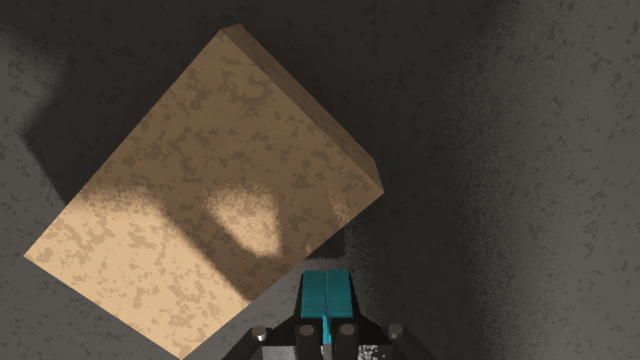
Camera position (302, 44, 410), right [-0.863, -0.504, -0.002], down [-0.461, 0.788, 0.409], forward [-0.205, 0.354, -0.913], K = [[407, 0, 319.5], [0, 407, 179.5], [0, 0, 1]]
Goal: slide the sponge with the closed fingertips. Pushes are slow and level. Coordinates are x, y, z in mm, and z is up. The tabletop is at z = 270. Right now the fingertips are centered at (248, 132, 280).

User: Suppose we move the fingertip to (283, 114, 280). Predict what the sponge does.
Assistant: It slides, and turns counterclockwise by about 10° (seen from above).
